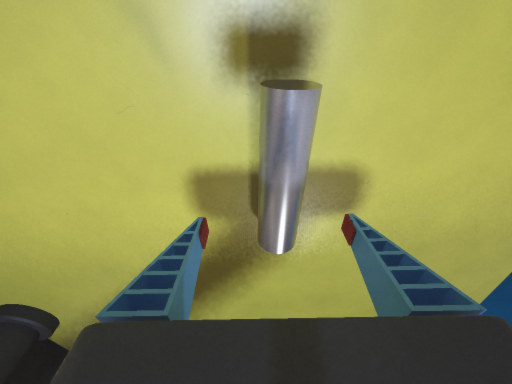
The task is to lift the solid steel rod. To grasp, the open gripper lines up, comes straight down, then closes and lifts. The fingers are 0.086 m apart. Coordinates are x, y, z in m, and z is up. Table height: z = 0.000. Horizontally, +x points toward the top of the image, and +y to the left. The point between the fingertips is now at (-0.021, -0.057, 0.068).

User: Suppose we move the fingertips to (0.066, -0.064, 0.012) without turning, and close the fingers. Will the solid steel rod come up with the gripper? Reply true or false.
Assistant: false
